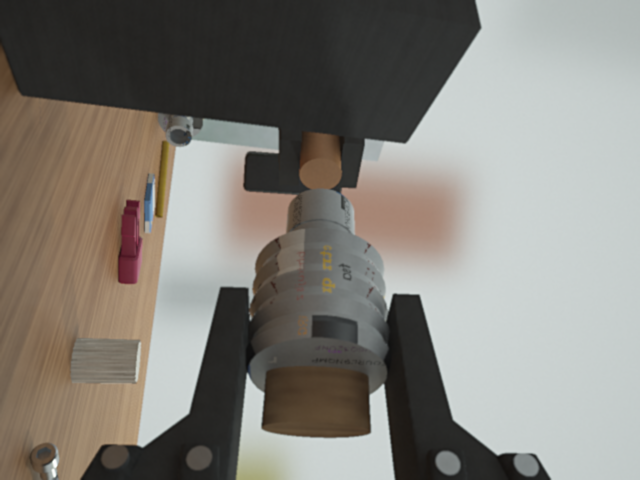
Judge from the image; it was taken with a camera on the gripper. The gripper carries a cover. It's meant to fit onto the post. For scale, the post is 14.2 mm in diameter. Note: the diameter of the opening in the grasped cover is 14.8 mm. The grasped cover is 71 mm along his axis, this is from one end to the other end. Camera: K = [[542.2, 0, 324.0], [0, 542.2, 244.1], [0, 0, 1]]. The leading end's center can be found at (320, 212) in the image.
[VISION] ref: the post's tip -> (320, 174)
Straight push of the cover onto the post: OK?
Yes. It's lined up and straight, so push it straight on.

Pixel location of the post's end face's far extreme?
(320, 190)

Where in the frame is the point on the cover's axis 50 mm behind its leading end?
(318, 350)

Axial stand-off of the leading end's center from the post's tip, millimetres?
18.5 mm

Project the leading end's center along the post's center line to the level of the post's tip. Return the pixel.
(320, 174)

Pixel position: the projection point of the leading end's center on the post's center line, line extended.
(320, 212)
